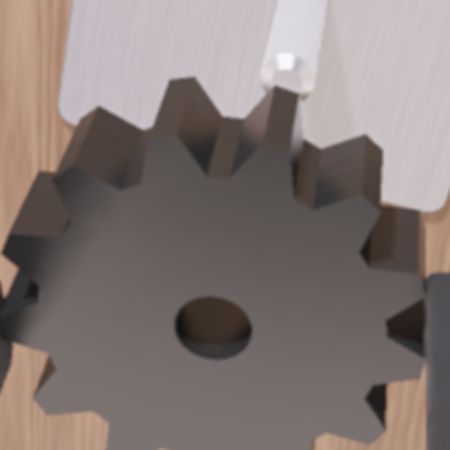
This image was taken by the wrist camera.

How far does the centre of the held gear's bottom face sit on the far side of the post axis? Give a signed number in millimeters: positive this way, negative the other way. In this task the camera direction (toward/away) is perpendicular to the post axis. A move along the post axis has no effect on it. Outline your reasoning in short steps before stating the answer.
Leading end at (227, 261), post at (286, 84)
Gap along the axis ≈ 70.3 mm
Pushed straight on, it lands at (271, 74)
Its miss has a component of 5.5 px toward the camera
Scale that way ≈ 5.08 px/mm
Offset = 5.5 / 5.08 = 1.1 mm
=> -1.1
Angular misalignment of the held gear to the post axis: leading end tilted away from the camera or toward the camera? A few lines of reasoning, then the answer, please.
Leading end at (227, 261)
10 mm back along its center line: (219, 302)
If it were straight, that would be at (219, 298)
The difference has a component of 3.8 px away from the camera
At about 6.32 px/mm, that's 3.8 / 6.32 = 0.6 mm
Its back end leans asin(0.6 / 10) = 3° that way, so its leading end points toward the camera
=> toward
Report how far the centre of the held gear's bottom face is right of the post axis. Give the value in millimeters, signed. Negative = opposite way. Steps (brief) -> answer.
Leading end at (227, 261), post at (286, 84)
Gap along the axis ≈ 70.3 mm
Pushed straight on, it lands at (271, 74)
Its miss has a component of 16.8 px left
Scale that way ≈ 5.47 px/mm
Offset = 16.8 / 5.47 = 3.1 mm
=> -3.1
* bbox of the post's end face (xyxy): [270, 68, 302, 99]
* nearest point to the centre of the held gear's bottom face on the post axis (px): (248, 273)
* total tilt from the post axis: 3°
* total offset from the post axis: 3.3 mm
